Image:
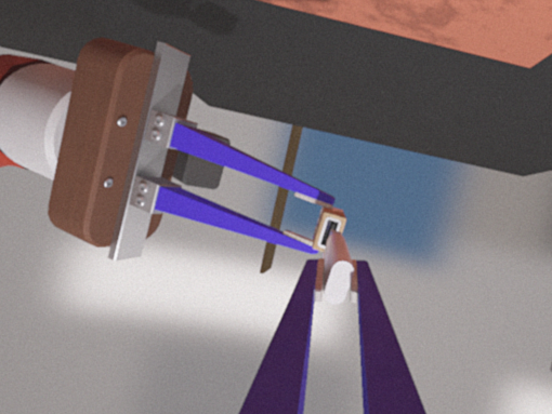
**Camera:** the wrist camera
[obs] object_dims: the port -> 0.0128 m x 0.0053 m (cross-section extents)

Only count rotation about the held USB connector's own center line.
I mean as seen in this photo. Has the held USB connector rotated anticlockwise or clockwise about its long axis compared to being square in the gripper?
Clockwise
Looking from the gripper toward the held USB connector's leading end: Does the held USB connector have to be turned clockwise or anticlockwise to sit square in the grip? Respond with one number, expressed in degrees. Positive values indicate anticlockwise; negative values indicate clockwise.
16
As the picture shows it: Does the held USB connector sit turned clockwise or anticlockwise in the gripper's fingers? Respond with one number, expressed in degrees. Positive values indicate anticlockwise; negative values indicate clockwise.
-16
